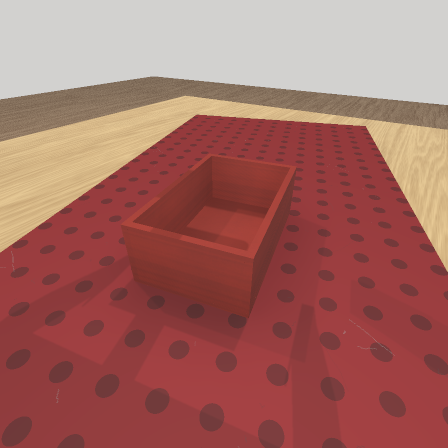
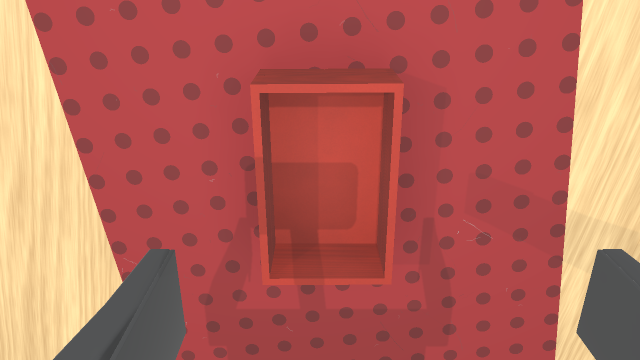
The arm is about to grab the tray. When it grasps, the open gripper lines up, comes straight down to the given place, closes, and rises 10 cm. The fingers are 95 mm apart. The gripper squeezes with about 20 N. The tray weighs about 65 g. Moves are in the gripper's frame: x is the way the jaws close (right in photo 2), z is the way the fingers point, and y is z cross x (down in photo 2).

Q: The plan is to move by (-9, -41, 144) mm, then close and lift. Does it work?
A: No.

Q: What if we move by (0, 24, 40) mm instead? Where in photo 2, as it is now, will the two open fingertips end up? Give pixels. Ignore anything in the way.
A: (222, 280) and (509, 280)

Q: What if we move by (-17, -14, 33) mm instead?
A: (146, 182) and (477, 182)

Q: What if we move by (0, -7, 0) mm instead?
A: (178, 268) and (592, 268)
